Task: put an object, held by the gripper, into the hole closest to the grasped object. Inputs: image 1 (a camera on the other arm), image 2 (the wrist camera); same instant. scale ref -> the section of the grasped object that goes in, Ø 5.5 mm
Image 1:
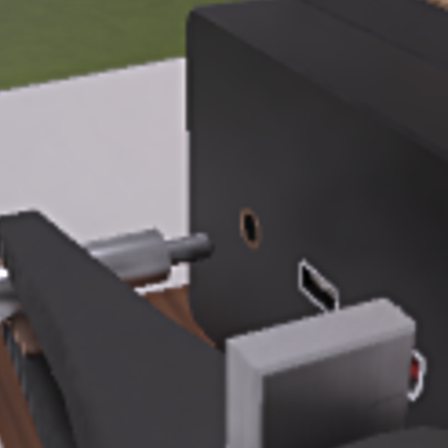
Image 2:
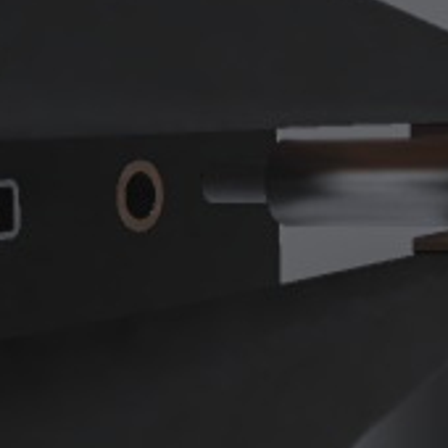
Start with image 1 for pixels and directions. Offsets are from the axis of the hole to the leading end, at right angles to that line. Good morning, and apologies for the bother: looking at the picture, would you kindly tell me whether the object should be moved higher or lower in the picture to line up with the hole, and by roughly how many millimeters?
Higher, by 2 mm
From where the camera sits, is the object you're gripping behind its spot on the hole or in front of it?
Behind
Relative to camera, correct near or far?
Near
